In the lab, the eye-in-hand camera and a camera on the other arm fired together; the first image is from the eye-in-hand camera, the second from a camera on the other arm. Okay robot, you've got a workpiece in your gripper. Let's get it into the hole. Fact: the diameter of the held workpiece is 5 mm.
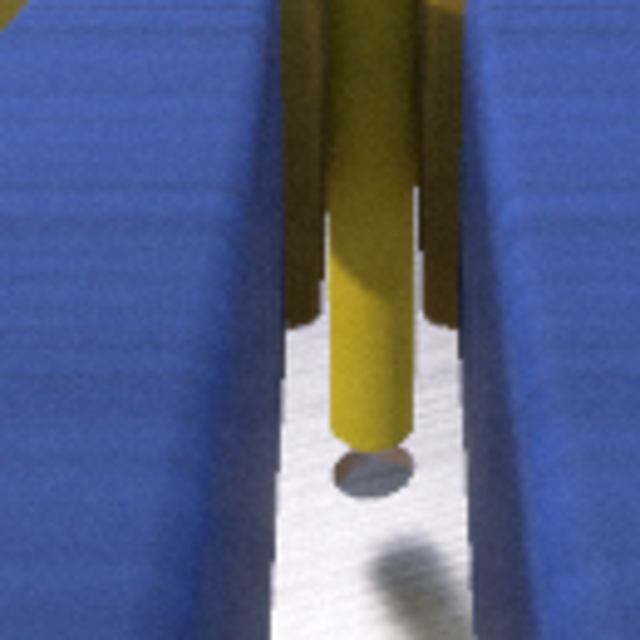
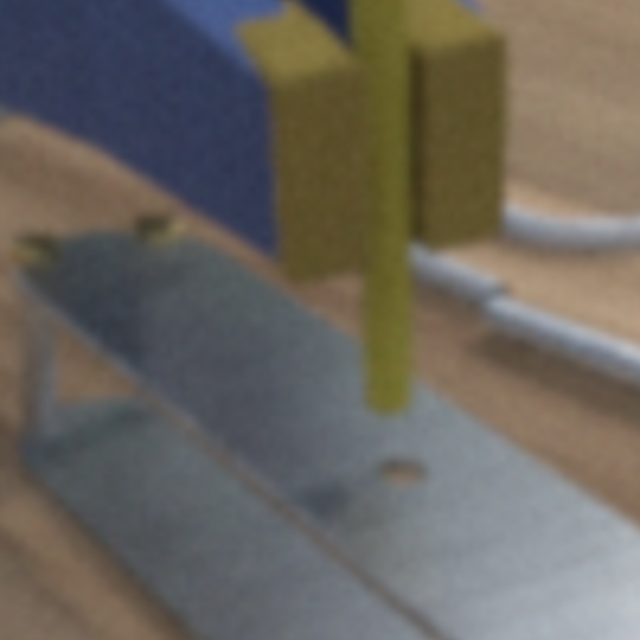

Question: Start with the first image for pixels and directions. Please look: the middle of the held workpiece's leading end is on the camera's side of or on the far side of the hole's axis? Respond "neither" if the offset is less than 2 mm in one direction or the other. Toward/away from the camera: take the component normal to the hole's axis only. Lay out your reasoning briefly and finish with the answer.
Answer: The first image: bottom at [372, 435], hole at [373, 470]
The second image: bottom at [389, 408], hole at [403, 470]
Let g be the gap along the axis, d the offset away from the first image's camera, and s the offset to the right in the first image
s ≈ 0.3 mm
In the first image it looks 2.0 mm out along the axis: 0.75 g + 0.67 d = 2.0
In the second image it looks 6.1 mm out along the axis: 0.89 g - 0.39 d - 0.26 s = 6.1
Solving: g = 5.5 mm, d = -3.2 mm
=> camera's side
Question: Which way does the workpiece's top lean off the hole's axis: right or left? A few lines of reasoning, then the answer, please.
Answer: Bottom at [372, 435]
20 mm back along its center line: [372, 141]
If it were straight, that would be at [318, 157]
The difference has a component of 55.6 px right
At about 18.37 px/mm, that's 55.6 / 18.37 = 3.0 mm
Its top leans asin(3.0 / 20) = 9° that way, so its bottom points left
=> right
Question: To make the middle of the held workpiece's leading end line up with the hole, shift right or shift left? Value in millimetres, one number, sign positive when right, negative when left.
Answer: -0.3
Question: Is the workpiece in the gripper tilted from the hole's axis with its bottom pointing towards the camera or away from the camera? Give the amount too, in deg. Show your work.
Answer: If it were straight, the workpiece would be seen about 49° from end-on
It's seen about 52° from end-on
Its top leans 52 - 49 = 3° away from the camera, so its bottom points towards the camera
=> 3° towards
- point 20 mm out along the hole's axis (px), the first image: [322, 207]
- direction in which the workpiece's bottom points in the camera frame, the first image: [0.00, 0.89, 0.46]
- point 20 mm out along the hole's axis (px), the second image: [423, 284]
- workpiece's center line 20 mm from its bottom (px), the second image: [385, 227]
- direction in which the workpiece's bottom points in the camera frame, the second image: [0.08, 0.79, 0.61]
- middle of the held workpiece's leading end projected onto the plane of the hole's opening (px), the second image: [384, 457]
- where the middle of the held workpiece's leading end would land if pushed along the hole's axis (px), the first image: [385, 505]
